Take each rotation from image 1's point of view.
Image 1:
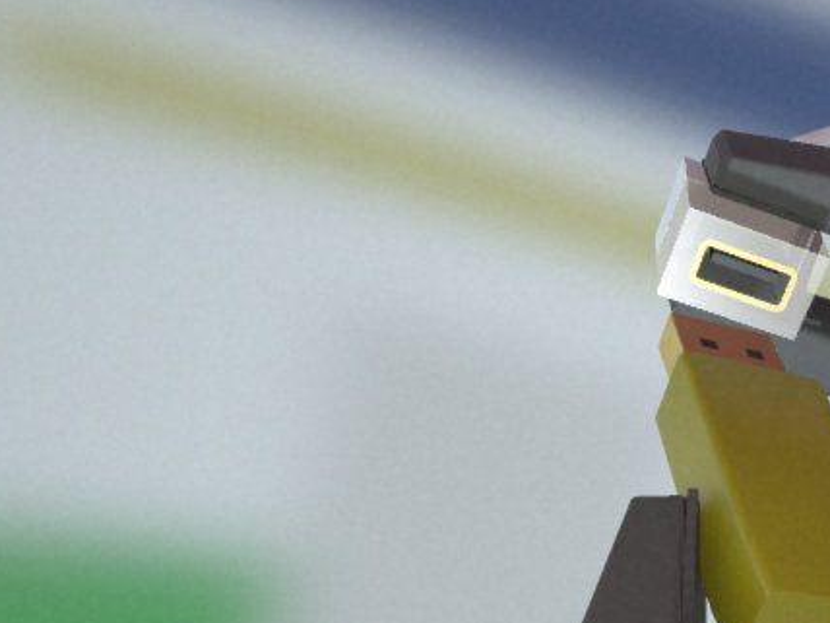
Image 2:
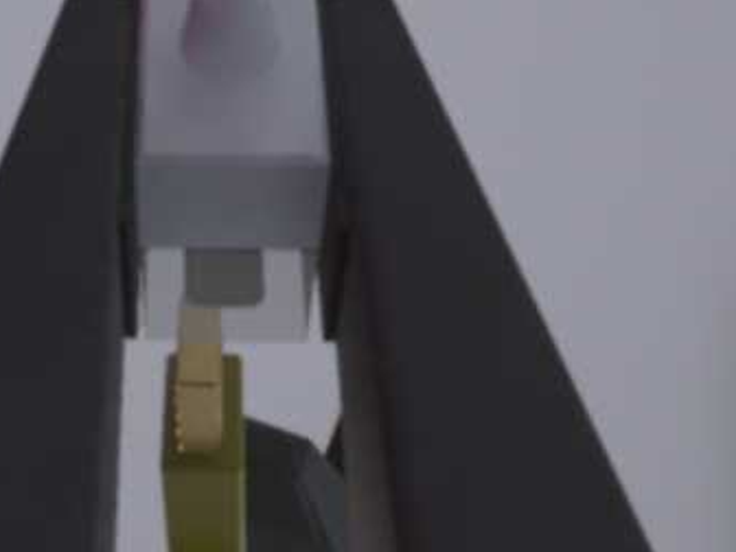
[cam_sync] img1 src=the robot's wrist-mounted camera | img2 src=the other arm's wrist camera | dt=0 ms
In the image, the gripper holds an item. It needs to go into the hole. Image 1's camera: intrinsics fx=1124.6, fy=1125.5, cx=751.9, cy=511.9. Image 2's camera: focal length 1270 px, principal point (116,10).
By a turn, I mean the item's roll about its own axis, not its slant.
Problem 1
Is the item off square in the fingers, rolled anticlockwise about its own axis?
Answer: No
